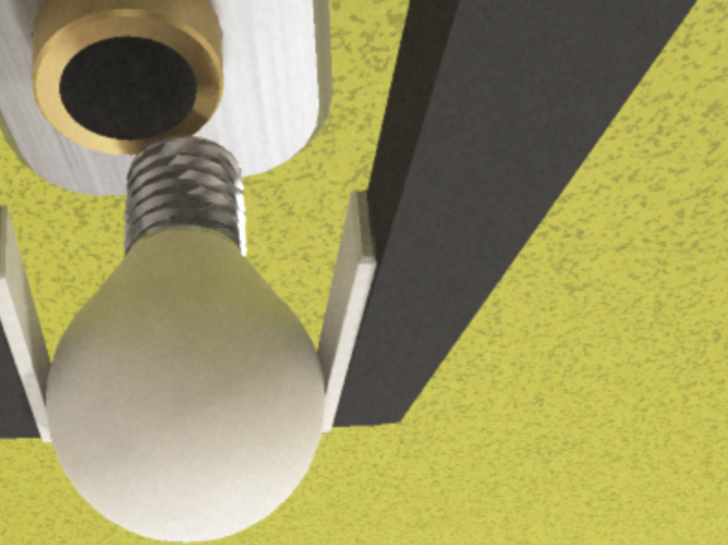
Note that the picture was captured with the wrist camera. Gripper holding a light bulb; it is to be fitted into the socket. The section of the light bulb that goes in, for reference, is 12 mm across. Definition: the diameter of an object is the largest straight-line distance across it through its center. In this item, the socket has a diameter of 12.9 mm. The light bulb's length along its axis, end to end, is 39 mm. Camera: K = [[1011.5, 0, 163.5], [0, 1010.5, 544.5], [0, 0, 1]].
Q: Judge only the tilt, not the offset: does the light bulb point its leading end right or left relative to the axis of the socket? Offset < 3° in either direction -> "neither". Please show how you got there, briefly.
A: Leading end at (184, 177)
30 mm back along its center line: (185, 434)
If it were straight, that would be at (193, 447)
The difference has a component of 8.7 px left
At about 11.09 px/mm, that's 8.7 / 11.09 = 0.8 mm
Its rear end leans asin(0.8 / 30) = 2° that way, so its leading end points right
Answer: neither
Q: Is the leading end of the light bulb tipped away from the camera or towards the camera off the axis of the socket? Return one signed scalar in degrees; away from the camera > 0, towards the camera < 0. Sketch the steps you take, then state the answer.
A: If it were straight, the light bulb would be seen about 51° from end-on
It's seen about 46° from end-on
Its rear end leans 51 - 46 = 5° towards the camera, so its leading end points away from the camera
Answer: 5
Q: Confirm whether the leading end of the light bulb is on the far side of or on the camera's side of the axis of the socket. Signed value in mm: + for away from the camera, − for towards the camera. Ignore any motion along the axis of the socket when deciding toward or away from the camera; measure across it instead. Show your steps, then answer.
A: Leading end at (184, 177), socket at (128, 91)
Gap along the axis ≈ 2.1 mm
Pushed straight in, it lands at (183, 160)
Its miss has a component of 69.8 px away from the camera
Scale that way ≈ 7.38 px/mm
Offset = 69.8 / 7.38 = 9.5 mm
Answer: 9.5
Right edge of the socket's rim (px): (197, 89)
